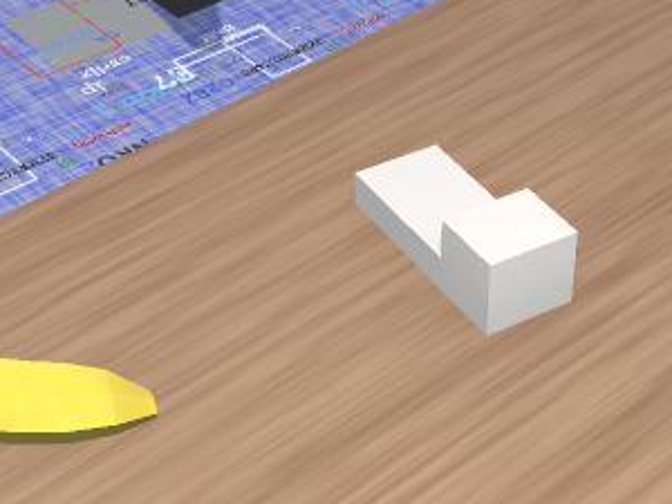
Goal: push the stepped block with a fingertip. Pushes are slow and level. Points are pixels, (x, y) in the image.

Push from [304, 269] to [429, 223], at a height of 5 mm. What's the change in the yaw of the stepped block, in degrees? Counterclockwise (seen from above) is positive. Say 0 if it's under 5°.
-21
